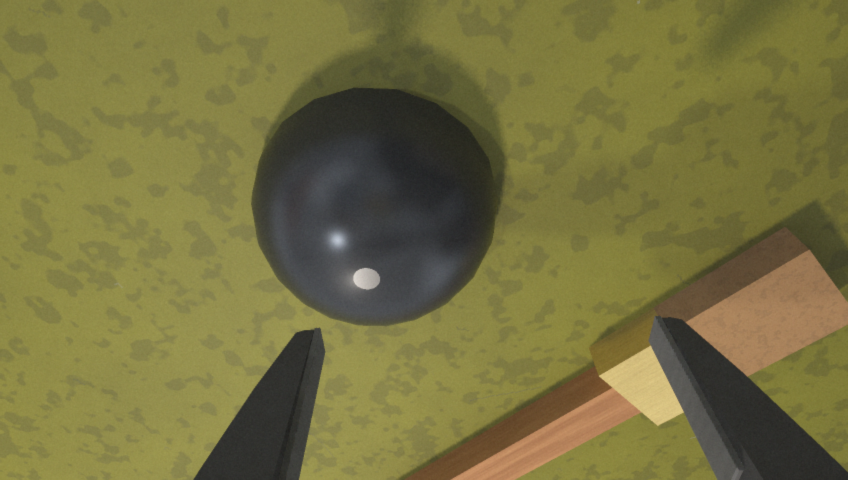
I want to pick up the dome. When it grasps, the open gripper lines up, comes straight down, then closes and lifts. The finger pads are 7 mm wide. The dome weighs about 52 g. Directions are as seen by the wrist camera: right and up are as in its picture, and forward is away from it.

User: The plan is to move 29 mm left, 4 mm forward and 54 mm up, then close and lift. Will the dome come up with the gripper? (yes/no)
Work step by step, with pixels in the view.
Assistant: Open fingertips: (195, 92) and (510, 78)
Their height above the table: 17 mm
Way in: clear.
Between the pads: nothing. They close 7 mm to the side of it.
Answer: no
